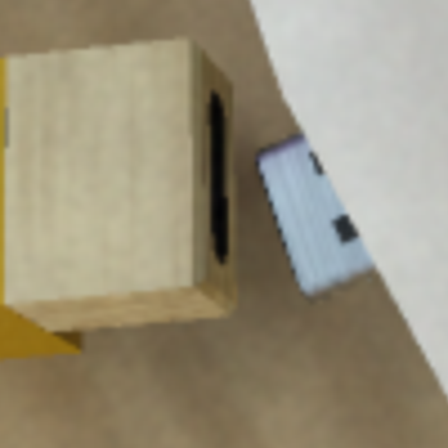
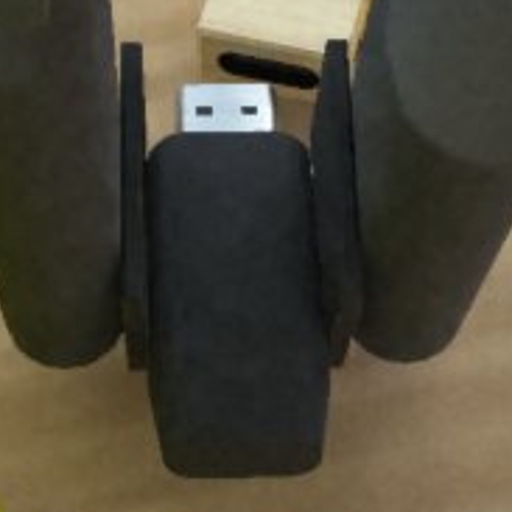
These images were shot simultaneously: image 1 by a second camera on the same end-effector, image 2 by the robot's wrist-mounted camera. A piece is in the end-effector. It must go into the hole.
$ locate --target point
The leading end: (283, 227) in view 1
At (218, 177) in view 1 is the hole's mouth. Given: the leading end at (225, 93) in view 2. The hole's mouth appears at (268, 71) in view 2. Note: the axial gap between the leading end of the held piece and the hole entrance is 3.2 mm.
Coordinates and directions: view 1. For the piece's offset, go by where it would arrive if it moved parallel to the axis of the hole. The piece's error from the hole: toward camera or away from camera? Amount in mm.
Toward camera, 1 mm.

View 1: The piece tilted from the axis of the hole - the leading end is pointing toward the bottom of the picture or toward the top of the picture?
down

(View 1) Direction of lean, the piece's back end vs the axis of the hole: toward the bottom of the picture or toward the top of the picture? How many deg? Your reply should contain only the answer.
up, 18 degrees

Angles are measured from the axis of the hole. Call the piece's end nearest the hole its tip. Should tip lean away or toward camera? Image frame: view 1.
toward

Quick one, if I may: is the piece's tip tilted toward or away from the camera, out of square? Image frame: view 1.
Away
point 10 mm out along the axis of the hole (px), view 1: (419, 157)
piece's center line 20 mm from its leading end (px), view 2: (234, 282)
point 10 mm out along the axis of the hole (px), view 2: (237, 166)
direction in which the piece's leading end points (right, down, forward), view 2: [-0.02, -0.76, 0.65]
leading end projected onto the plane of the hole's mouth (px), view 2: (235, 63)
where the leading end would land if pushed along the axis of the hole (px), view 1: (219, 233)
